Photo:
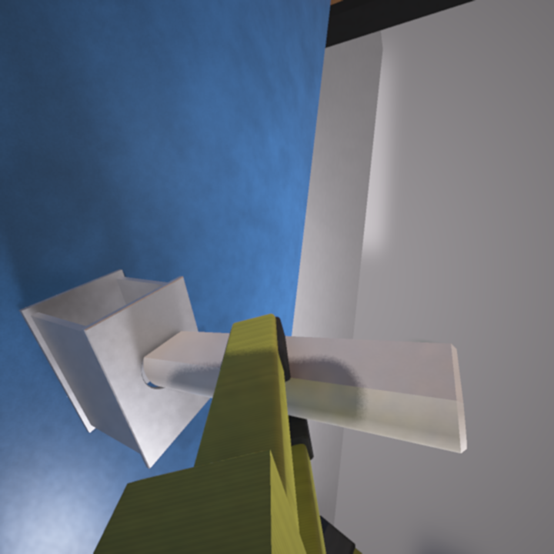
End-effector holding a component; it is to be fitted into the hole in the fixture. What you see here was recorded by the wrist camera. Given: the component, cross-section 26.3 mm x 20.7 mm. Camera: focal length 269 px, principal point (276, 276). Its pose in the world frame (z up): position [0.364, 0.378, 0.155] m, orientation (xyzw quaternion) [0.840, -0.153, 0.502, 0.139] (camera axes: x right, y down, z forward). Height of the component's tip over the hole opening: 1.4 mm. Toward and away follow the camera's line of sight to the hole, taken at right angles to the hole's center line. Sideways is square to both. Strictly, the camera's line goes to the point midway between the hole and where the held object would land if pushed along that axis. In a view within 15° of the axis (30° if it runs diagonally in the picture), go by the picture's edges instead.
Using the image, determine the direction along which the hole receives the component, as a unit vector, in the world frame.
[0.00, 0.00, -1.00]
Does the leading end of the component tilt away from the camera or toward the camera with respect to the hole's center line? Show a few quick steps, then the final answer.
If it were straight, the component would be seen about 45° from end-on
It's seen about 37° from end-on
Its back end leans 45 - 37 = 8° toward the camera, so its leading end points away from the camera
Final answer: Away
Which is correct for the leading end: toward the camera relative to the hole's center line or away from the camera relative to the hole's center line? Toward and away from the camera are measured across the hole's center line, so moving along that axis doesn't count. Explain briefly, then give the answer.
Leading end at (167, 356), hole at (167, 358)
Gap along the axis ≈ 1.4 mm
Pushed straight in, it lands at (165, 356)
Its miss has a component of 2.7 px toward the camera
Scale that way ≈ 1.53 px/mm
Offset = 2.7 / 1.53 = 1.8 mm
Final answer: Toward
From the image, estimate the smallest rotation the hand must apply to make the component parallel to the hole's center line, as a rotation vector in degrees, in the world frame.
[10, 0, 0]
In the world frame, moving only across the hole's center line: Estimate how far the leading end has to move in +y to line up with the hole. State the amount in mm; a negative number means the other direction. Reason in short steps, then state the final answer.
Move down in the image ≈ 0.9 mm, along [-0.78, -0.63, 0.00]
Move away from the camera ≈ 1.7 mm, along [0.63, -0.78, 0.00]
y: 0.9 × -0.63 + 1.7 × -0.78 = -1.9 mm
Final answer: -1.9
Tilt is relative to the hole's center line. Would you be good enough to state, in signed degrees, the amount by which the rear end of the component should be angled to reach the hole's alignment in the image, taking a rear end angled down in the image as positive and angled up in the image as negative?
+6°
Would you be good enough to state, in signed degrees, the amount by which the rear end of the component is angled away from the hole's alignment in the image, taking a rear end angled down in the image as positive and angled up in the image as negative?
-6°
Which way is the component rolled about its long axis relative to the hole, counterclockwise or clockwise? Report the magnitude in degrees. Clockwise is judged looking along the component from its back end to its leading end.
Clockwise, 2 degrees
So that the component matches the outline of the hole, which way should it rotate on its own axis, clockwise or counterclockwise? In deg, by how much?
Counterclockwise, 2 degrees
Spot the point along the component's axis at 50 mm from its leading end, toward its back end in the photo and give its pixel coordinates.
(251, 367)
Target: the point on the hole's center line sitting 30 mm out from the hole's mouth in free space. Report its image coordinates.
(216, 374)
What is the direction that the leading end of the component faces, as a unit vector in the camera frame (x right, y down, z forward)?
[-0.85, 0.07, 0.52]
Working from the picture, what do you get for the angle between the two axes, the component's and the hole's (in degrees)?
10 degrees
